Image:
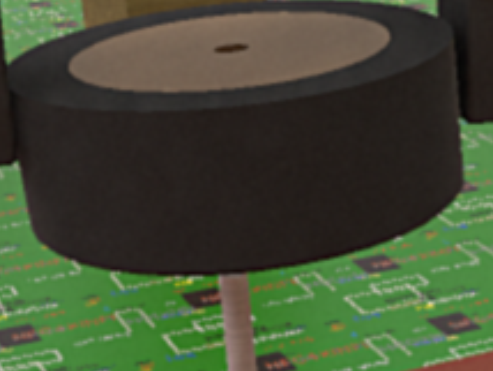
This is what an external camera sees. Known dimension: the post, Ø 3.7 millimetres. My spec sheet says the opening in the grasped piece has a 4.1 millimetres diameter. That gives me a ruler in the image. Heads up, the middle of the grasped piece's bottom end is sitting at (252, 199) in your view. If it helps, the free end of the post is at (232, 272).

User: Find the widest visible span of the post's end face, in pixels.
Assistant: 29
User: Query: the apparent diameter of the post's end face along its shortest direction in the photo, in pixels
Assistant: 10
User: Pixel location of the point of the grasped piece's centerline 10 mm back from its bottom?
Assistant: (241, 121)
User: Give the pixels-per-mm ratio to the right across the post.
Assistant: 7.9
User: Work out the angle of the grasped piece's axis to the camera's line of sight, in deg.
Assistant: 72.0
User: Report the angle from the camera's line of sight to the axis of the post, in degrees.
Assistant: 69.2
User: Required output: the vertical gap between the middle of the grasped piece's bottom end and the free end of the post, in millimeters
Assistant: 11.8
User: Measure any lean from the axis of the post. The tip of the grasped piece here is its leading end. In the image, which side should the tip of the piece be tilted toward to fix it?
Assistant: Left
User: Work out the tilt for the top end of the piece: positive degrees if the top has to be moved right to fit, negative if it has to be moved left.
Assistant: +2.4°
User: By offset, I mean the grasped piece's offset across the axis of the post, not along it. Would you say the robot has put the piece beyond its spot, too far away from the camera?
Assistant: No
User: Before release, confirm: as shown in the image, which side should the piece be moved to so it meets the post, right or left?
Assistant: Left
